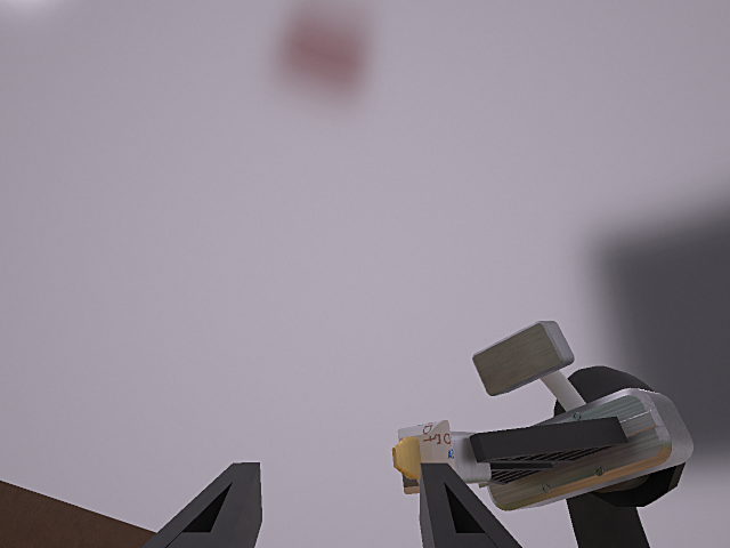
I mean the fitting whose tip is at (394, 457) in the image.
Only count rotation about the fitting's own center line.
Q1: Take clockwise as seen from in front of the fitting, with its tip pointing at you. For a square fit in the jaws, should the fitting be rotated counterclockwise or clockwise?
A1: counterclockwise
